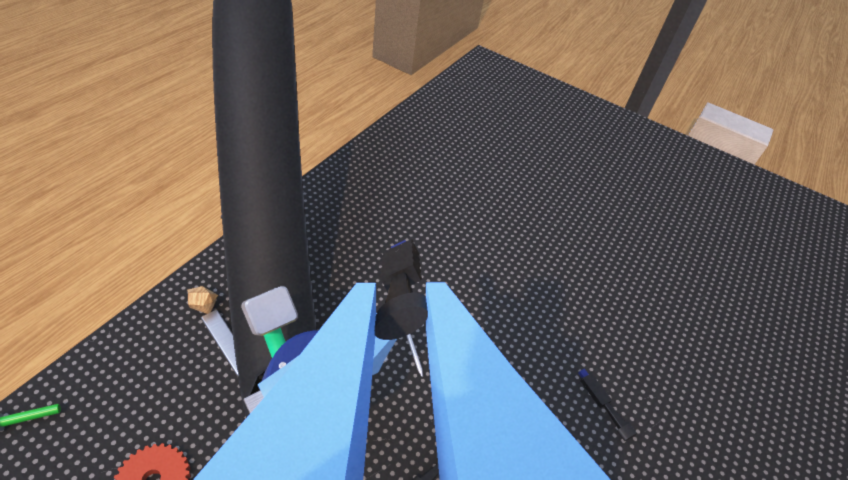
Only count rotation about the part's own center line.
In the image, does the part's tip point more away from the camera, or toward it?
Away
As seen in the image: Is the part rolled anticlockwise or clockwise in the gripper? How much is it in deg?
25 deg anticlockwise
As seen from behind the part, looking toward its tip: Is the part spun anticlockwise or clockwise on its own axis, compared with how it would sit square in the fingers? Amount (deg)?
25 deg anticlockwise
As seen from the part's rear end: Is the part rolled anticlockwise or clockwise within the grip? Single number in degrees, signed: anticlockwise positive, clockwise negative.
25
